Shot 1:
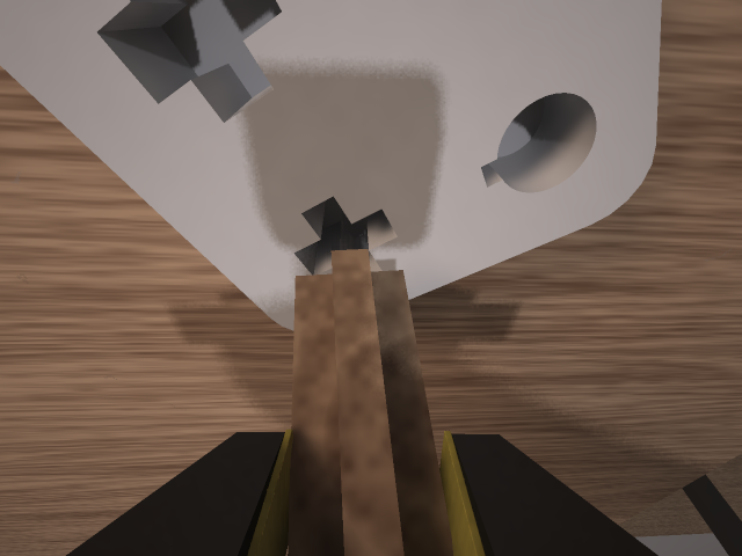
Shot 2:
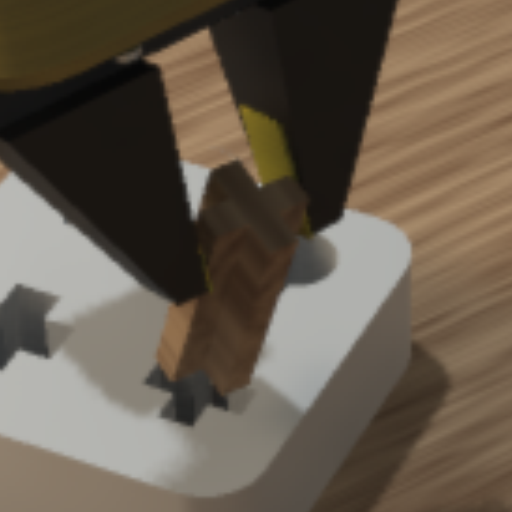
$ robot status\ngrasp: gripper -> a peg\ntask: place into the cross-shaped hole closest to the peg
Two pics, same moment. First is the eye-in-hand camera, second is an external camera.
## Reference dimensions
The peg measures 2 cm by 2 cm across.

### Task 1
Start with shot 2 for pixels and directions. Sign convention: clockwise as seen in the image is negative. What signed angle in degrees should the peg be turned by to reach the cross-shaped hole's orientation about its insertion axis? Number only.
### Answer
29.1

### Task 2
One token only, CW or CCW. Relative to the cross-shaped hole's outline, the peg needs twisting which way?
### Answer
CCW

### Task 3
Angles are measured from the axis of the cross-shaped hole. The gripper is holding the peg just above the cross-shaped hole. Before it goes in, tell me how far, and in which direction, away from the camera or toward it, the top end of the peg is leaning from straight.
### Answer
14.0 degrees, toward the camera

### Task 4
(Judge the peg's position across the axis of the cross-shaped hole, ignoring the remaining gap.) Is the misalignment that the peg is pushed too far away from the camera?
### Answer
No

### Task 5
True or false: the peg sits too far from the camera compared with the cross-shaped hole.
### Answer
False

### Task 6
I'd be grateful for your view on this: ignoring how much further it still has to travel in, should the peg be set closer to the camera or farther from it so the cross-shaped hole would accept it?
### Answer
farther

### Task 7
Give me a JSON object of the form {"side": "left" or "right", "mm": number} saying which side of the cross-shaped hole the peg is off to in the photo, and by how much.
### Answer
{"side": "right", "mm": 1.8}

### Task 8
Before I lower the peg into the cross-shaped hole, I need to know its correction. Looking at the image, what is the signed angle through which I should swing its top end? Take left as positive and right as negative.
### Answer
12.2°
